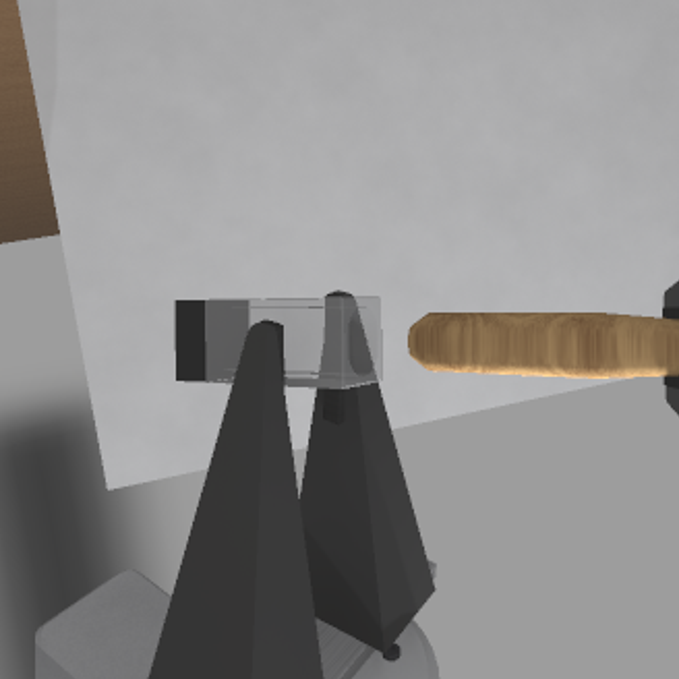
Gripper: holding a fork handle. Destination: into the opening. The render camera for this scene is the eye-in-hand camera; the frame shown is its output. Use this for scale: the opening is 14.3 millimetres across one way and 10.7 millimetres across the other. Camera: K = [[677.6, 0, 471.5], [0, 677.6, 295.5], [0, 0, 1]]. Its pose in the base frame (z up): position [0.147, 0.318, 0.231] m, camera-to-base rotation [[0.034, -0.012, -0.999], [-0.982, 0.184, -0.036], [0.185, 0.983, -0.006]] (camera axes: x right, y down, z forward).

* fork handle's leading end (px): (414, 341)
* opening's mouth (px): (363, 341)
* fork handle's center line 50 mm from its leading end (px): (659, 346)
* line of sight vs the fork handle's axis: 58°
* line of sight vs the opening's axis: 56°
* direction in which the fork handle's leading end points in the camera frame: [-0.89, 0.01, 0.46]
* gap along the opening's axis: 8.6 mm
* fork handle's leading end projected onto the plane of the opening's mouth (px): (379, 340)

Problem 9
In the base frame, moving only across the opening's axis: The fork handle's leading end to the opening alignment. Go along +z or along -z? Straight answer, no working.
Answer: -z

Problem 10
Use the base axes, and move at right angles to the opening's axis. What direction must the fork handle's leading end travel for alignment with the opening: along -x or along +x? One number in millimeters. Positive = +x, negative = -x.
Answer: 5.4

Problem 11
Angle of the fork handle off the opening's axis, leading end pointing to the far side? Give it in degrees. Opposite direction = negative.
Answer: 3

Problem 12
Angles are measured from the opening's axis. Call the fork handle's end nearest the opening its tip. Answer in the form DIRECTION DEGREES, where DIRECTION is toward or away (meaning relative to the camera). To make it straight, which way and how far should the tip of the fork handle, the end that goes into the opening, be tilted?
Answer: toward 3

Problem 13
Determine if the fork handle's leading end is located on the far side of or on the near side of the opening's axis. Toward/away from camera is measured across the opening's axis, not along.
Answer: far side

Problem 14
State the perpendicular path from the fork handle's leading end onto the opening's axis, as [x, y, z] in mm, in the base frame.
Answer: [5.4, 2.6, -0.7]

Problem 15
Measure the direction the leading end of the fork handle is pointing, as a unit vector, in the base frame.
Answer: [-0.49, 0.86, -0.16]
